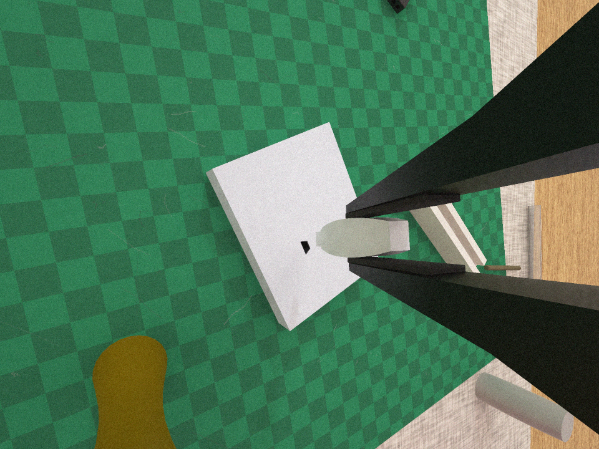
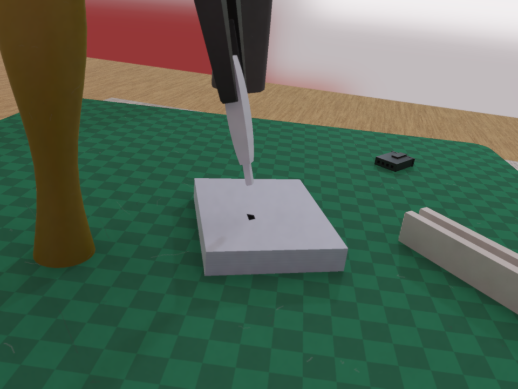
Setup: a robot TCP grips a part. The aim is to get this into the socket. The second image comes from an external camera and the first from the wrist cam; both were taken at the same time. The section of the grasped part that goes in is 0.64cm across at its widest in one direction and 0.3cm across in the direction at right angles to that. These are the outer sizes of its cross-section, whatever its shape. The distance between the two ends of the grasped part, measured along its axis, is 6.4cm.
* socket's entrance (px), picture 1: (305, 246)
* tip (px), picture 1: (318, 239)
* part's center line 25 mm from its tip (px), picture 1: (338, 238)
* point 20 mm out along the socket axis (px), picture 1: (329, 250)
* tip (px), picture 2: (250, 184)
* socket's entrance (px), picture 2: (251, 217)
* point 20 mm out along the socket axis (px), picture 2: (254, 181)
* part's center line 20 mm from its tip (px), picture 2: (244, 146)
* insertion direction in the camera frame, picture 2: [-0.09, 0.91, 0.41]
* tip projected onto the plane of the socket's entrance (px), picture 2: (247, 212)
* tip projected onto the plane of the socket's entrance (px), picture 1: (300, 237)
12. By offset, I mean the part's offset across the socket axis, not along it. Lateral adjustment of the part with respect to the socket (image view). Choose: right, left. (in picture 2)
Right
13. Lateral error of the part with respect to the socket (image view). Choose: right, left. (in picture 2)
Left
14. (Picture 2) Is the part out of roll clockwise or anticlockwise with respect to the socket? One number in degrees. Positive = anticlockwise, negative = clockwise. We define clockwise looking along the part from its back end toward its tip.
-25
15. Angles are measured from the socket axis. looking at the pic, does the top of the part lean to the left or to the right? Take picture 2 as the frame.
left
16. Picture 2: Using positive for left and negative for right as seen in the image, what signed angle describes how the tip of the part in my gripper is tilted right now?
-14°
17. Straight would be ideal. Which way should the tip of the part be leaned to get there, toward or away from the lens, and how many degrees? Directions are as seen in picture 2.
Away from the lens, 9°
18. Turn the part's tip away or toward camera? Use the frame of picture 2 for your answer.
away
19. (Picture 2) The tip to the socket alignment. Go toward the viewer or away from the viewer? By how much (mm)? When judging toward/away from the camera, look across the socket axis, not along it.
5 mm toward
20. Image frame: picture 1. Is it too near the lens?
Yes
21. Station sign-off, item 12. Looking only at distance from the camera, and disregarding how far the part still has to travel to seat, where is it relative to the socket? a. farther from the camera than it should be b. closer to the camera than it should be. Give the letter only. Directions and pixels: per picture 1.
b
